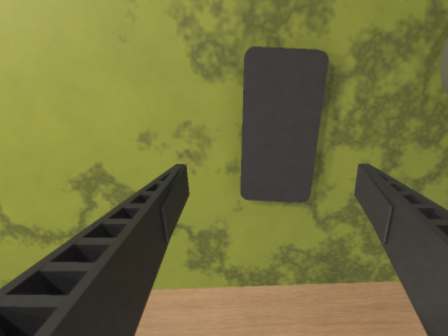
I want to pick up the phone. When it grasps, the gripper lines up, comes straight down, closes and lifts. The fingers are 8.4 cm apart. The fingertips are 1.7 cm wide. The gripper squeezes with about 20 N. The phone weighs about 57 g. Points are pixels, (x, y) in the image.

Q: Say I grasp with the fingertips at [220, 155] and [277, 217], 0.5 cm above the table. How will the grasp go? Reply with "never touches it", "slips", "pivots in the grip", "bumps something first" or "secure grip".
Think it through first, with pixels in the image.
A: Way in: clear.
The fingers overlap it by 0.3 cm from their tips.
They meet a corner or a slope.
That's too steep for friction to hold.
Answer: slips
